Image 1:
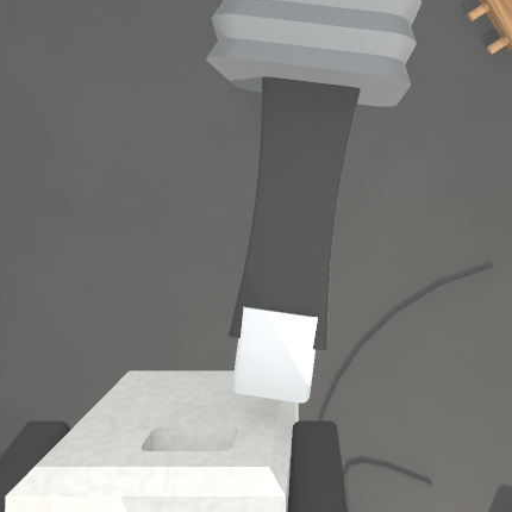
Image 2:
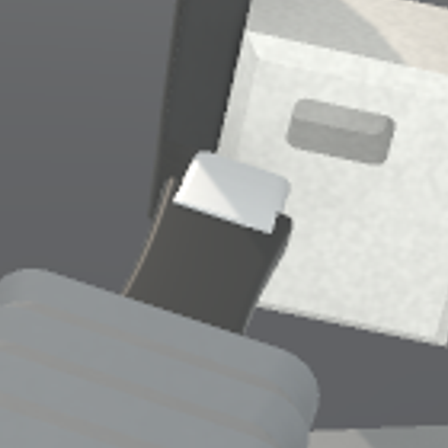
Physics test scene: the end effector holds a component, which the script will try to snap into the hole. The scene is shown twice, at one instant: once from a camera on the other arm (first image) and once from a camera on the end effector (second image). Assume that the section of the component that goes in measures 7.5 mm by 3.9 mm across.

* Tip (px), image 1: (271, 390)
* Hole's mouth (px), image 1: (191, 438)
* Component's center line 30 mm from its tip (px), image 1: (311, 89)
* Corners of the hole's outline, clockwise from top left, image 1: (154, 426), (239, 426), (231, 451), (138, 451)
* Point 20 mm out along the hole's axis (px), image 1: (192, 212)
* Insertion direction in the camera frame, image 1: [0.00, 1.00, -0.02]
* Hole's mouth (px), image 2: (340, 132)
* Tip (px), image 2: (238, 185)
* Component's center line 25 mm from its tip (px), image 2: (153, 381)
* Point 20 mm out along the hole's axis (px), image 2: (340, 277)
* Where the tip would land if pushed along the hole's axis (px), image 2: (240, 171)
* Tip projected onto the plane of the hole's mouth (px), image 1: (271, 412)
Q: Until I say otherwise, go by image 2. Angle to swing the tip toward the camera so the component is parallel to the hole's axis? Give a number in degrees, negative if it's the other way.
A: 1
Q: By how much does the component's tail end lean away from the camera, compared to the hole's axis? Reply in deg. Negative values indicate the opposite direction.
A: -1
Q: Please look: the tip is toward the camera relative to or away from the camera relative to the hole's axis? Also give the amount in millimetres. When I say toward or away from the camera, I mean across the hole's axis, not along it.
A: Away, 4 mm
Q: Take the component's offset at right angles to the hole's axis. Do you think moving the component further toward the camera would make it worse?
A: No
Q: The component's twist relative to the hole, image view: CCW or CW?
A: CW
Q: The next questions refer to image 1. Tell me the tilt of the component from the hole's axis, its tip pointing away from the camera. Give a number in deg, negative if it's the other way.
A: 1
